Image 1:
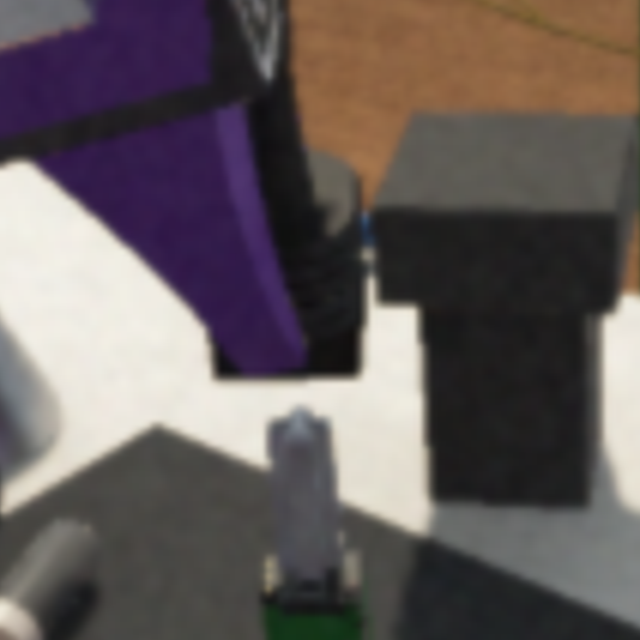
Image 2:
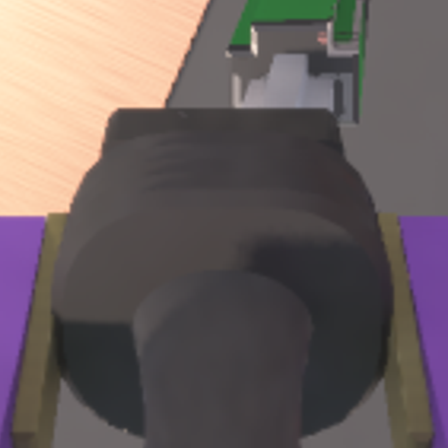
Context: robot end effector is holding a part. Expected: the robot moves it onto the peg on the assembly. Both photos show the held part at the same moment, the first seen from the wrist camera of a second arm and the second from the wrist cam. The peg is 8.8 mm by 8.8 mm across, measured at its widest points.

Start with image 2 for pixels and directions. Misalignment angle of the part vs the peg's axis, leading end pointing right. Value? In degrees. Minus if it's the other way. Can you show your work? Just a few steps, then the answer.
Leading end at (222, 212)
30 mm back along its center line: (222, 392)
If it were straight, that would be at (167, 392)
The difference has a component of 52.6 px right
At about 15.34 px/mm, that's 52.6 / 15.34 = 3.4 mm
Its tail end leans asin(3.4 / 30) = 7° that way, so its leading end points left
So: -7
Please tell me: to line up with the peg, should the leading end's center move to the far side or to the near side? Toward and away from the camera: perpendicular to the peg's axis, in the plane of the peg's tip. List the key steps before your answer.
Image 2: leading end at (222, 212), peg at (274, 170)
Image 1: leading end at (292, 338), peg at (298, 418)
Let g be the gap along the axis, d the offset away from image 2's camera, and s the offset to the right in image 2
s ≈ -3.5 mm
In image 2 it looks 4.5 mm out along the axis: 0.37 g + 0.93 d + 0.03 s = 4.5
In image 1 it looks 10.2 mm out along the axis: 0.86 g + 0.18 d - 0.48 s = 10.2
Solving: g = 9.7 mm, d = 1.1 mm
So: near side
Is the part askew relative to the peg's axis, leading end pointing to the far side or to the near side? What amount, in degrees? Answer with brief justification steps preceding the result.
If it were straight, the part would be seen about 24° from end-on
It's seen about 23° from end-on
Its tail end leans 24 - 23 = 1° to the near side, so its leading end points to the far side
So: 1° to the far side
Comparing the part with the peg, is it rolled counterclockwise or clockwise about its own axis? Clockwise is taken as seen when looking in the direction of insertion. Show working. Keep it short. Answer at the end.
Across its leading end, its midline runs from (110, 212) to (334, 212)
Matched to the peg, that would run from (110, 217) to (334, 207)
So it's rolled about 3° clockwise
So: clockwise
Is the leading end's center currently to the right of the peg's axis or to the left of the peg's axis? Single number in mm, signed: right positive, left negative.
-3.5
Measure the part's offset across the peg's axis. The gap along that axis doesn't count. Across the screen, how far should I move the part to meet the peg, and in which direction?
3.5 mm to the right
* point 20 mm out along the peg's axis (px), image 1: (284, 280)
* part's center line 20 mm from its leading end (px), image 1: (277, 205)
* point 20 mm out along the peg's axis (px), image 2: (252, 263)
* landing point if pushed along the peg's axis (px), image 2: (234, 171)
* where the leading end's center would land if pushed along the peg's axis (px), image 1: (298, 404)
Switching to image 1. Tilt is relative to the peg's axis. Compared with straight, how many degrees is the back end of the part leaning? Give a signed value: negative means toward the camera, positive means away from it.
-7°
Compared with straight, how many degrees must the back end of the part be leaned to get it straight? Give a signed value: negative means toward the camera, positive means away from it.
+7°
